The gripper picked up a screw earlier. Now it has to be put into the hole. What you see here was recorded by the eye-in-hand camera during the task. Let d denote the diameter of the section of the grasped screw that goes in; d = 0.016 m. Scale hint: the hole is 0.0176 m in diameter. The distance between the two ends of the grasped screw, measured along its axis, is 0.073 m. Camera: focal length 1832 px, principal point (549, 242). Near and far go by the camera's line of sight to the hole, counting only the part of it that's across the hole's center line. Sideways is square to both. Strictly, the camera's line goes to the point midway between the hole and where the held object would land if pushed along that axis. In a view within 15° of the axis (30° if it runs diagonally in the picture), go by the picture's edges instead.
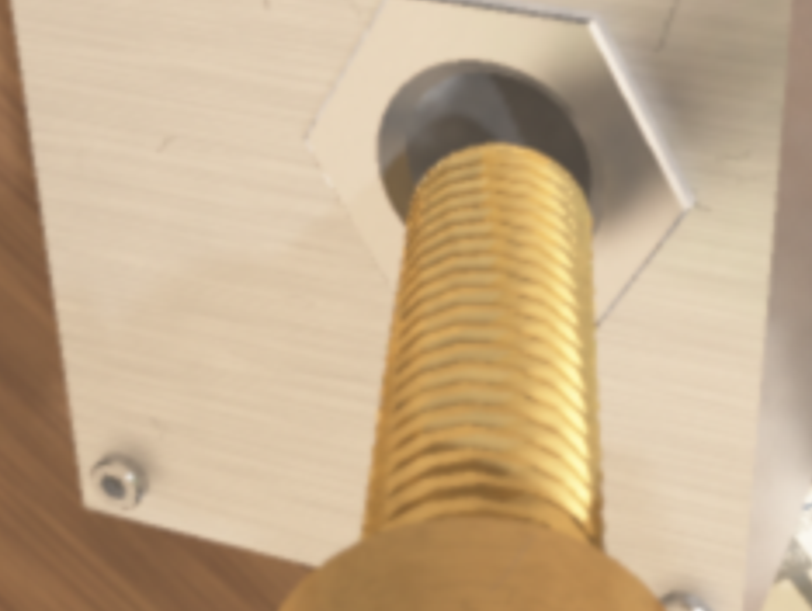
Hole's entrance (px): (488, 174)
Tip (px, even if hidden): (498, 223)
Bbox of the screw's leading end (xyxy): [414, 147, 583, 295]
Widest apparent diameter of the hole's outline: 201 px
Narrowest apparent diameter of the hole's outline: 165 px
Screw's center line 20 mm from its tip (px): (492, 347)
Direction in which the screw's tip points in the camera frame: [0.00, -0.48, 0.88]
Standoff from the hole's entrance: 5 mm
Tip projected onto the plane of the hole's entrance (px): (517, 199)
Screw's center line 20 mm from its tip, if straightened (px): (402, 342)
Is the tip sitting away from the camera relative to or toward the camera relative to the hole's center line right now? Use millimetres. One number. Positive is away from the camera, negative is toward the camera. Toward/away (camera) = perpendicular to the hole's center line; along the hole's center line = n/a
0
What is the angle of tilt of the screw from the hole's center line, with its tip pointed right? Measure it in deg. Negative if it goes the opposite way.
-16
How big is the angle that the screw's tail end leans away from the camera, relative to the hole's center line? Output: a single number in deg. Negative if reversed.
-13
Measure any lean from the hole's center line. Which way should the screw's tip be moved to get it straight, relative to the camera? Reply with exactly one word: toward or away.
toward
